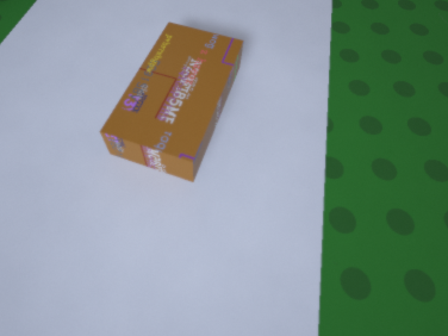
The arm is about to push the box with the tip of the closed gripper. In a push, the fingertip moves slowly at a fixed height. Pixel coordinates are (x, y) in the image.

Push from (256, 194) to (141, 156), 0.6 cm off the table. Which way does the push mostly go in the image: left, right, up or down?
left

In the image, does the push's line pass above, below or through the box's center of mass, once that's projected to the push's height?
Below it

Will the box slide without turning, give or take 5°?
No.
